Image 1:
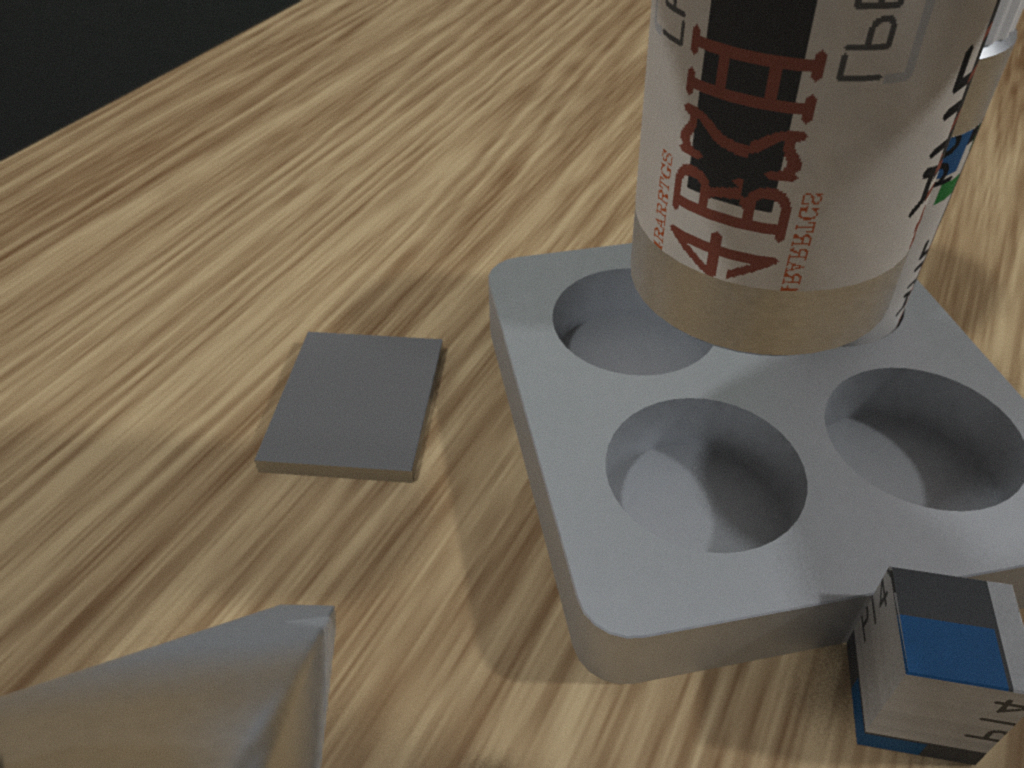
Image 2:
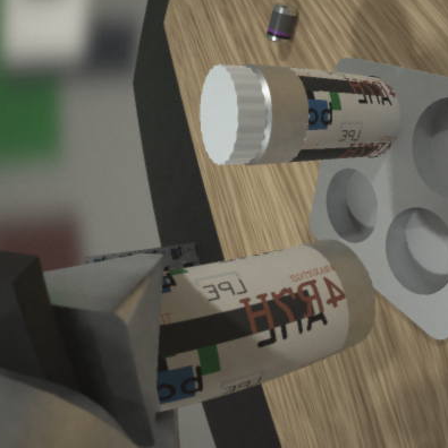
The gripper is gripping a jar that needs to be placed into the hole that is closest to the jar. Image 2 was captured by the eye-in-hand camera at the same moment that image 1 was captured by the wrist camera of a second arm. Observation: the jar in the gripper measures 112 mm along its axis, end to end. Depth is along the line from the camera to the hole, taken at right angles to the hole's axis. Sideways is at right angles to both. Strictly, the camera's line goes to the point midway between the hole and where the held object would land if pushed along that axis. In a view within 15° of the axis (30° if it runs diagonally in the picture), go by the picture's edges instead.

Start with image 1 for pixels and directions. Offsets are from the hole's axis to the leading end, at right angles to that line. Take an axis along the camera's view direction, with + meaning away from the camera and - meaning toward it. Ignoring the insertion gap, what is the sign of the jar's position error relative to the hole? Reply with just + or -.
-

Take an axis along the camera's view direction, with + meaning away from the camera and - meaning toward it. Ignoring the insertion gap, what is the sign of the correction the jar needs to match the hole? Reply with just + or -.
+

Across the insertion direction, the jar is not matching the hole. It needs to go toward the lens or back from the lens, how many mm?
Back from the lens, 4.6 mm.

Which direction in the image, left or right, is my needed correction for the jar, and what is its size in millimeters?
Left, 1.0 mm

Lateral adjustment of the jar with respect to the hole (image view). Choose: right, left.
Left

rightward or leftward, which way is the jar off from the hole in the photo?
rightward
